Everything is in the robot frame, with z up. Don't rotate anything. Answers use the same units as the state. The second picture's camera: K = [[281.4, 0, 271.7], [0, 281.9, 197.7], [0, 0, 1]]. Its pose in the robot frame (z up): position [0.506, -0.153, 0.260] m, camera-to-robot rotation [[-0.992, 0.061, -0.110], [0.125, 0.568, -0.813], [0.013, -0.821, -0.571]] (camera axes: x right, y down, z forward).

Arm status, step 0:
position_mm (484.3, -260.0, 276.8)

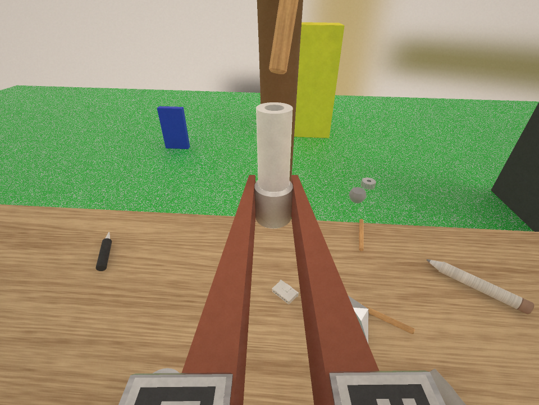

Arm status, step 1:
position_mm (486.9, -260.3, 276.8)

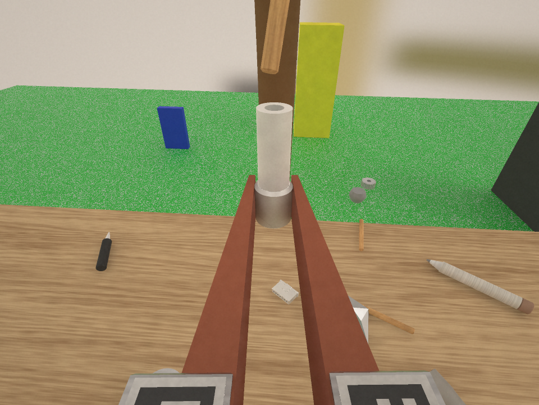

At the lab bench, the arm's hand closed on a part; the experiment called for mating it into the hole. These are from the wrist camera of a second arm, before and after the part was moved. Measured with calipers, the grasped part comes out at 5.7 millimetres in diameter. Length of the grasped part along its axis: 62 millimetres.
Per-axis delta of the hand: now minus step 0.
(2.6, -0.3, 0.0)
